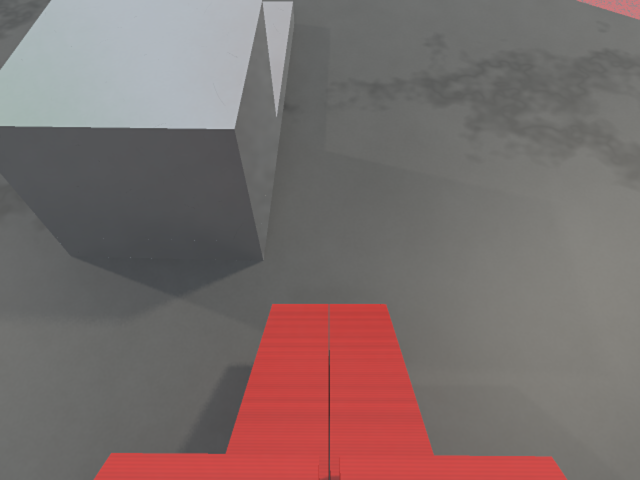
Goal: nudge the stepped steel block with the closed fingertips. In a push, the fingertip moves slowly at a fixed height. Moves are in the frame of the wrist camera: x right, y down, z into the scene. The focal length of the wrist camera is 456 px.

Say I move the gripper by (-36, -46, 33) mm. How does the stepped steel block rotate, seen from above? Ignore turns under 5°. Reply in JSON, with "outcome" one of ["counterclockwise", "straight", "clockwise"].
{"outcome": "straight"}

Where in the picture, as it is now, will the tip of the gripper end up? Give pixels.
(207, 169)

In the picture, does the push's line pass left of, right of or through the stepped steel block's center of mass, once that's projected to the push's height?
Through it

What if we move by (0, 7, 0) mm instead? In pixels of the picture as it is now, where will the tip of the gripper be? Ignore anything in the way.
(329, 382)
